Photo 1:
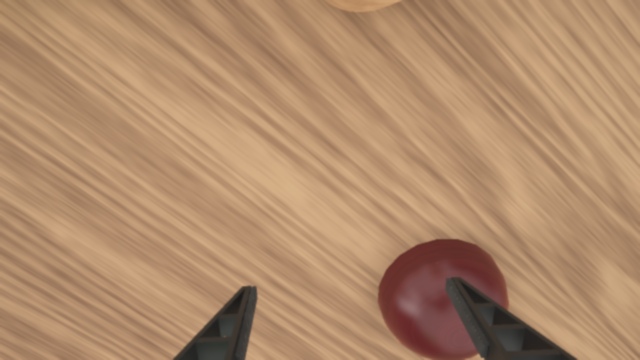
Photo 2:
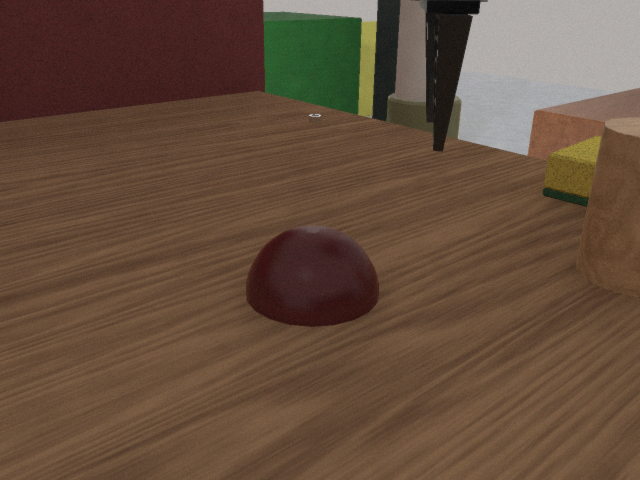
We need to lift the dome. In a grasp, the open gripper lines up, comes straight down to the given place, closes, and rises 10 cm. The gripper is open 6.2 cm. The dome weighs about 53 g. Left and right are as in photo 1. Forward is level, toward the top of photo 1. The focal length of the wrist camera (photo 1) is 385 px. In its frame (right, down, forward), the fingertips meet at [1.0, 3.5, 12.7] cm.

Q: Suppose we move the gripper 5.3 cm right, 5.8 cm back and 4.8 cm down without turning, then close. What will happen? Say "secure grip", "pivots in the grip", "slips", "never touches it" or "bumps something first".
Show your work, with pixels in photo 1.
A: Open fingertips: [382, 326] and [505, 321]
Their height above the table: 2.5 cm
Way in: clear.
The fingers overlap it by 1.0 cm from their tips.
They meet a corner or a slope.
That's too steep for friction to hold.
Answer: slips

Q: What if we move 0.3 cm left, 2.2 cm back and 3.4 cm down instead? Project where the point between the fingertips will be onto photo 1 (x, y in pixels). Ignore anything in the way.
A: [336, 281]

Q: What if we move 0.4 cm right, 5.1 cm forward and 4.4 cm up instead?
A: [407, 198]
